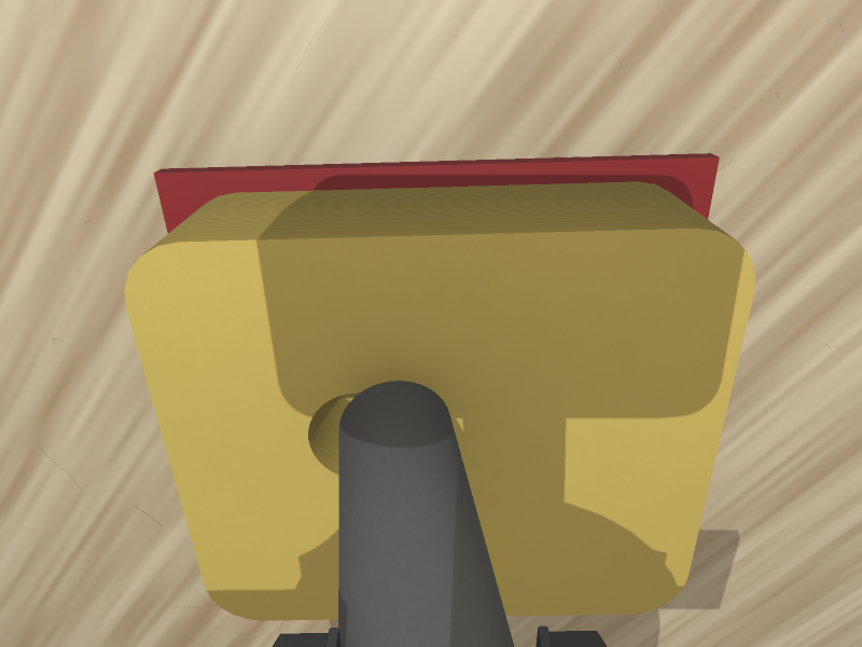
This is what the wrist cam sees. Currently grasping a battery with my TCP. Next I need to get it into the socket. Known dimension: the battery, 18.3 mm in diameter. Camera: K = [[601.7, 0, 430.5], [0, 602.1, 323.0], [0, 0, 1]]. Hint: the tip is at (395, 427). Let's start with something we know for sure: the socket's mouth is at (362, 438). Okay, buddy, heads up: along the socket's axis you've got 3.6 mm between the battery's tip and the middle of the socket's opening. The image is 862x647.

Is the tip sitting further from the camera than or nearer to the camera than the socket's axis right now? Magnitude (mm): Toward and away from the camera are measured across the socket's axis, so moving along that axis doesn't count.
6 mm nearer
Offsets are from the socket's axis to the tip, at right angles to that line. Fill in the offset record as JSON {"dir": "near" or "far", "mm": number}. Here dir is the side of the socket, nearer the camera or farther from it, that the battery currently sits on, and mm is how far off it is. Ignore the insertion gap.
{"dir": "near", "mm": 6}
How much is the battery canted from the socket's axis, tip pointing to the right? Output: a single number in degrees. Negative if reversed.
-7.7
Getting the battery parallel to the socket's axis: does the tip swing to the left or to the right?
right
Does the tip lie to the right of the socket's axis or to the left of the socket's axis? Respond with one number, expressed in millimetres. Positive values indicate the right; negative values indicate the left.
5
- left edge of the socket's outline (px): (308, 432)
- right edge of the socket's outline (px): (416, 444)
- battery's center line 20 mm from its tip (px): (407, 516)
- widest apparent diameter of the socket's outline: 109 px
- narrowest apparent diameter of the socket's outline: 87 px
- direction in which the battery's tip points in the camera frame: [-0.13, -0.45, 0.88]
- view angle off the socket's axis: 38.0°
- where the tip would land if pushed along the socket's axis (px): (396, 414)
